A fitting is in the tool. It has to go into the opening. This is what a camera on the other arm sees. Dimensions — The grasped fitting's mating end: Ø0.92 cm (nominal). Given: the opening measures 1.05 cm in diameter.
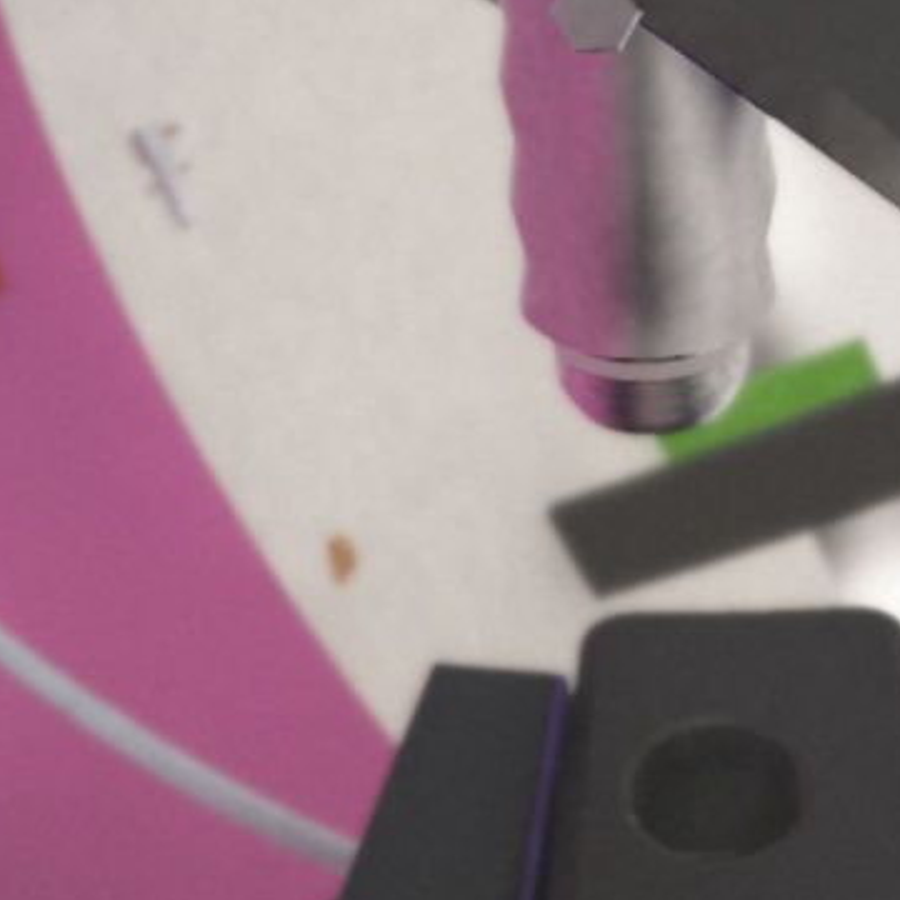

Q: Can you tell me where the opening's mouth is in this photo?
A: (717, 785)

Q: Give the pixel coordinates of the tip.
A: (652, 389)

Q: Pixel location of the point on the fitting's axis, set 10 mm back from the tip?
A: (643, 194)

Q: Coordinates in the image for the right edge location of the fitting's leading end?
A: (733, 385)

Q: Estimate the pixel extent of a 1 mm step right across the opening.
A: 16.8

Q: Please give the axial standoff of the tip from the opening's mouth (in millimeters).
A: 26.2 mm

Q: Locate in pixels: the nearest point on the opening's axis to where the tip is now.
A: (700, 443)

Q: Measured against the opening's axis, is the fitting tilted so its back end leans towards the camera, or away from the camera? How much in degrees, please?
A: towards, 0.7°

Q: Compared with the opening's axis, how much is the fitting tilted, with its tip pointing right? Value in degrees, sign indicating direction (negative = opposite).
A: -0.3

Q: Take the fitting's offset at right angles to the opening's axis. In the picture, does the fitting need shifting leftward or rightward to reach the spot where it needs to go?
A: It needs shifting rightward.

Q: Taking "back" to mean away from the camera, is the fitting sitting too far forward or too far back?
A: too far back

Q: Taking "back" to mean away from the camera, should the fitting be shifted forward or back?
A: forward

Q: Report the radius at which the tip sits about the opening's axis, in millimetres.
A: 5.0 mm
